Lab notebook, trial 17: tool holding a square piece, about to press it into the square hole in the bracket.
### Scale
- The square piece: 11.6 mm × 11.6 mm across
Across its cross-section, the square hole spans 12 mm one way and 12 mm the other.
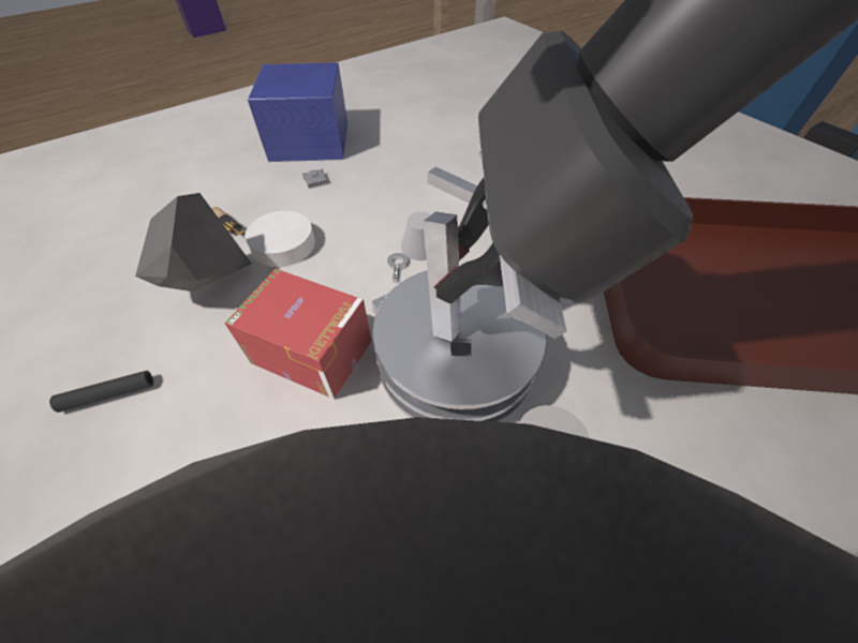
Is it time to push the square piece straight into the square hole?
No. Tilt the square piece's tail end 6.5° right and 14.4° to the near side, pivoting on its tip. Twist it 29.1° counterclockwise, as seen from its tail end. Move the square piece 8.5 mm right and 7.4 mm to the near side. Then slide it straight in.
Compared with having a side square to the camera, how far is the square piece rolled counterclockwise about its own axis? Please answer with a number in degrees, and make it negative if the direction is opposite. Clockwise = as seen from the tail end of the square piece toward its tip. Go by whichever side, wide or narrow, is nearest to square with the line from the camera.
-30.9
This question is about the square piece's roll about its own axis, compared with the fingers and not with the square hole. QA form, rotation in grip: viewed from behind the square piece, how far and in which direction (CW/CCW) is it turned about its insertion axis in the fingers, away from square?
28.4° CW
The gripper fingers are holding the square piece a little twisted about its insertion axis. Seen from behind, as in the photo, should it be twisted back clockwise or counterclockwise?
Counterclockwise
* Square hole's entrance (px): (461, 347)
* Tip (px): (447, 332)
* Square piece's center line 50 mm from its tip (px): (442, 252)
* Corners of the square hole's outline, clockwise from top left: (450, 338), (471, 338), (472, 356), (450, 355)
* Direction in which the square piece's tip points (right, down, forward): [0.08, 0.78, 0.62]
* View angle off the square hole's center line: 34.6°
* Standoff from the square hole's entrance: 2.4 mm
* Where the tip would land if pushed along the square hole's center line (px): (447, 335)
